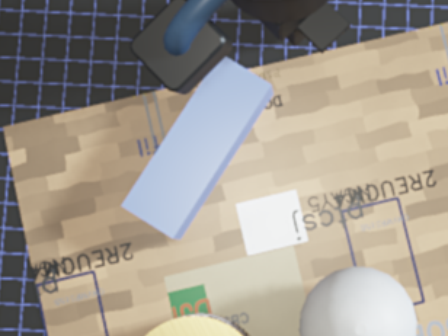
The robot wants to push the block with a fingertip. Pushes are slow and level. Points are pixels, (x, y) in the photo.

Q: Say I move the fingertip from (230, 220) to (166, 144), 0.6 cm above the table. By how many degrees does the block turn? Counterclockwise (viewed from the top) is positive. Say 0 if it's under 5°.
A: -46
